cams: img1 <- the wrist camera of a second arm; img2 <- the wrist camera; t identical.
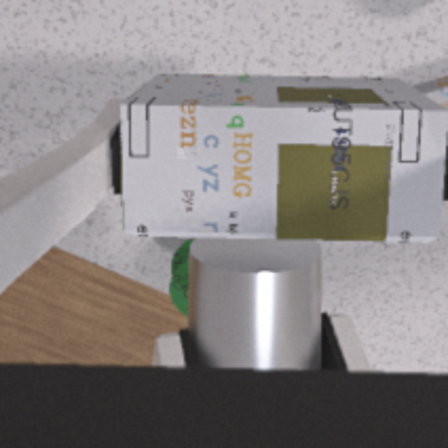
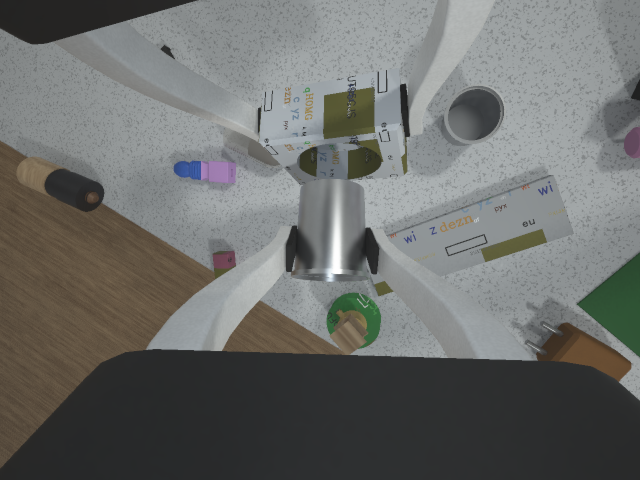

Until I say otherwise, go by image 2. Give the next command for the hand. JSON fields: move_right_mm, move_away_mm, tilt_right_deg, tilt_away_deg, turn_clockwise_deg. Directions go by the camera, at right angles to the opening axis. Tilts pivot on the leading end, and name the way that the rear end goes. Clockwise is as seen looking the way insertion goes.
{"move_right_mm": 3.1, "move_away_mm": -4.8, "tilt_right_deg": 0, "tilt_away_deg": 0, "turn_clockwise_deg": 0}
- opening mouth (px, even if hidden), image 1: [274, 202]
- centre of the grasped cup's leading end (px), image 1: [255, 247]
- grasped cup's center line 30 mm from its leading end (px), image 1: [253, 361]
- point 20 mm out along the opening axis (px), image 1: [272, 283]
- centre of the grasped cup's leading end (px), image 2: [332, 191]
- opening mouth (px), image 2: [338, 163]
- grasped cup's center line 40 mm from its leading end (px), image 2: [330, 270]
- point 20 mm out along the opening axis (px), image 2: [338, 202]
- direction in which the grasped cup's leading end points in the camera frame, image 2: [0.03, -0.98, 0.21]
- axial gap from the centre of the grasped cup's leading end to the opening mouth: 12.5 mm
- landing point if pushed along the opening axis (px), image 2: [332, 167]
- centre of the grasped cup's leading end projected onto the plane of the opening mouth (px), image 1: [256, 197]
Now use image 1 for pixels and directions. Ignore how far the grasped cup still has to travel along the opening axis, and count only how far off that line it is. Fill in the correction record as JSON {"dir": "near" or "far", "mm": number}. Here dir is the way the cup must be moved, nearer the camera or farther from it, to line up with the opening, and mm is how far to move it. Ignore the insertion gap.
{"dir": "near", "mm": 3.8}
